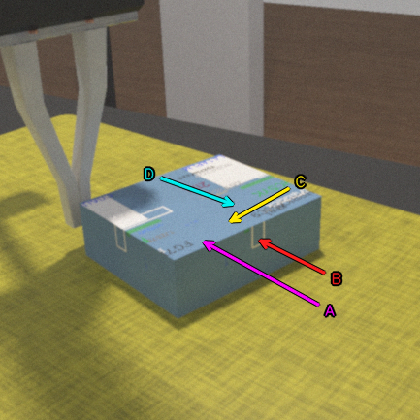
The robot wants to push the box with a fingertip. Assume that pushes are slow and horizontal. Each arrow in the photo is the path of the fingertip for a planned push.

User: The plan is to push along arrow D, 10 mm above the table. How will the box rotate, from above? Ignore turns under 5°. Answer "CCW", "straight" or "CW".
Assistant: CW
